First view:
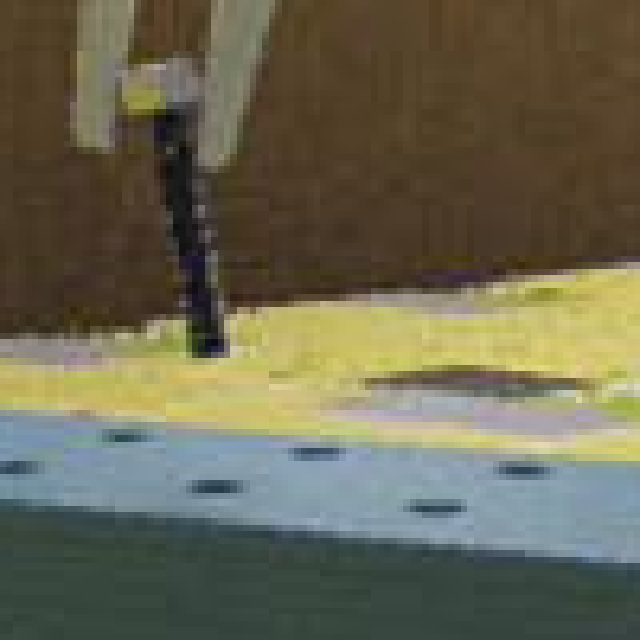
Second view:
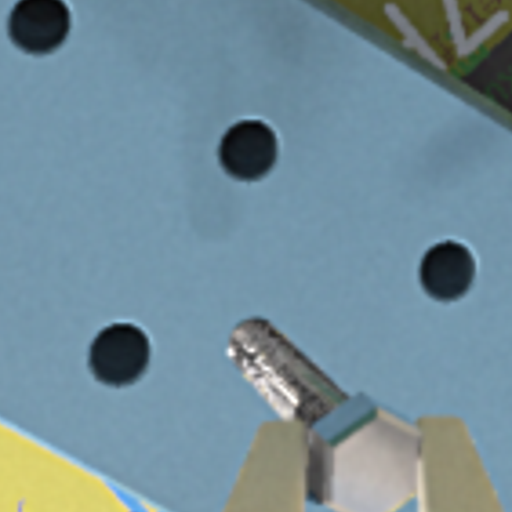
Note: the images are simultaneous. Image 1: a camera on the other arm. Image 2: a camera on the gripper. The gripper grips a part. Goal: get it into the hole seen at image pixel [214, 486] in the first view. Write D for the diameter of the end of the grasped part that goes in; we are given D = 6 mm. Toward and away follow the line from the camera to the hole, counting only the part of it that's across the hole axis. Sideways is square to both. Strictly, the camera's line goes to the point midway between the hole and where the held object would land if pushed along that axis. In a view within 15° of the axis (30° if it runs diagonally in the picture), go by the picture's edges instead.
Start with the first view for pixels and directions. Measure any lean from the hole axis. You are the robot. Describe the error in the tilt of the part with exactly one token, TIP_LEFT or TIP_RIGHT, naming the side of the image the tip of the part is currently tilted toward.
TIP_RIGHT
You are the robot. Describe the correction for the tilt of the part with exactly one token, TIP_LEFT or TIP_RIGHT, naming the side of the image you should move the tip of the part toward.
TIP_LEFT
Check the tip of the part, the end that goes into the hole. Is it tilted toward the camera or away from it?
Away from it
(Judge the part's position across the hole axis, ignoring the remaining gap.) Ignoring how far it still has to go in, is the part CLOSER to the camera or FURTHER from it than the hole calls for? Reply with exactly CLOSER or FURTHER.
FURTHER
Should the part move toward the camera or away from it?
toward
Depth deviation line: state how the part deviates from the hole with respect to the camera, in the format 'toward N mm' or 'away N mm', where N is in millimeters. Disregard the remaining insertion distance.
away 18 mm
